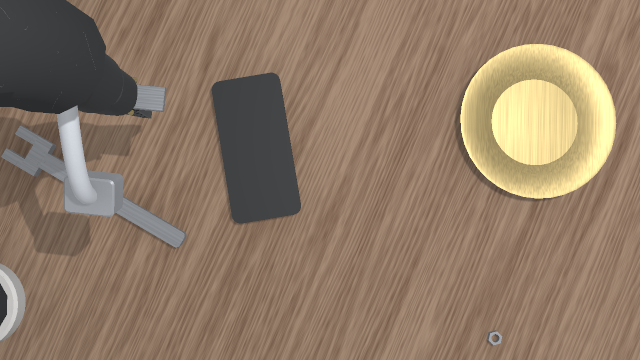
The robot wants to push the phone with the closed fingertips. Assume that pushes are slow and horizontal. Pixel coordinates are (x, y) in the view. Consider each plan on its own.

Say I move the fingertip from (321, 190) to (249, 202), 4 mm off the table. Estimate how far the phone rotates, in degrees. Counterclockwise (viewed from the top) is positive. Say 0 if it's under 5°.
-32

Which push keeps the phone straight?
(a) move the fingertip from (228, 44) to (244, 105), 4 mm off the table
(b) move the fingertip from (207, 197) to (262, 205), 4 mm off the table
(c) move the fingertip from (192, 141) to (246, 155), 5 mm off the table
(a)

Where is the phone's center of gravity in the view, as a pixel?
(256, 148)
